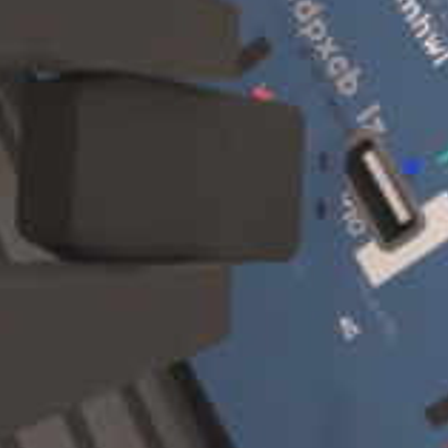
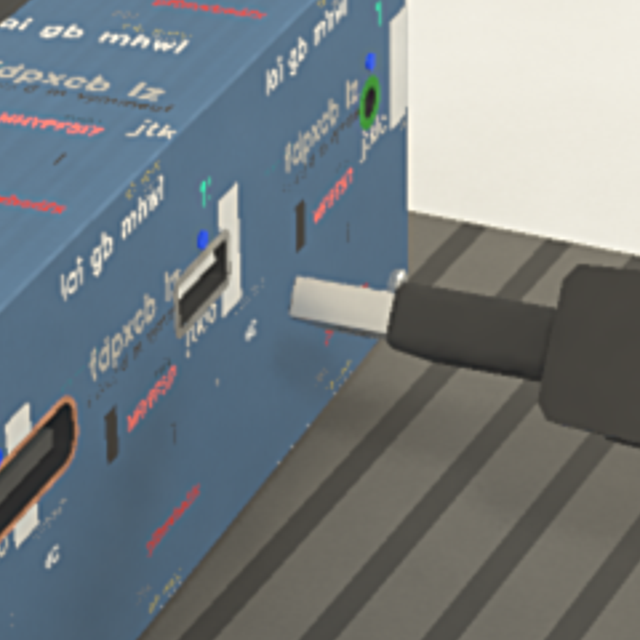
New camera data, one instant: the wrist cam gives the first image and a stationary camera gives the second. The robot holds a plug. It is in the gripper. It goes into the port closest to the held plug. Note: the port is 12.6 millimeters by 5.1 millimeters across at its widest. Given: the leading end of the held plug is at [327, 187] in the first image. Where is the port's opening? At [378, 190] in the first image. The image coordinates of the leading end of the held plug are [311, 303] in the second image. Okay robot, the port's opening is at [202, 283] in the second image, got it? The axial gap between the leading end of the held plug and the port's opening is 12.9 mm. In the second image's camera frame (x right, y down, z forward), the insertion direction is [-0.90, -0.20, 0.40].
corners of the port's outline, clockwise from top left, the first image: [337, 157], [369, 135], [419, 223], [387, 245]
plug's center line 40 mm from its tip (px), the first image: [116, 168]
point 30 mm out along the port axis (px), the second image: [463, 328]
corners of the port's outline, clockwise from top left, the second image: [225, 237], [227, 278], [179, 330], [177, 288]
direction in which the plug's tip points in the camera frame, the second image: [-0.88, -0.20, 0.43]
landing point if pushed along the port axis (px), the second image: [201, 284]
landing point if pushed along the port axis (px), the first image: [377, 188]
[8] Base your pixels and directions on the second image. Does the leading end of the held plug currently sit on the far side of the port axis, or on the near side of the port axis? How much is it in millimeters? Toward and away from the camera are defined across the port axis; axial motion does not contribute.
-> near side, 0.2 mm
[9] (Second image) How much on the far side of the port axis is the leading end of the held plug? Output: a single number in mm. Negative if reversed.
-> -0.2
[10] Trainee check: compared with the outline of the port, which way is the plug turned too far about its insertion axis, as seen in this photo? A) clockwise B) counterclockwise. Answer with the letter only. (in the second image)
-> A
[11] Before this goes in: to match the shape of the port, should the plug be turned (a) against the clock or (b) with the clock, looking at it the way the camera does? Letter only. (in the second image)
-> a
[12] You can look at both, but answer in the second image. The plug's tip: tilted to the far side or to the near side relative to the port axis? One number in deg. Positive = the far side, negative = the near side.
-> 2
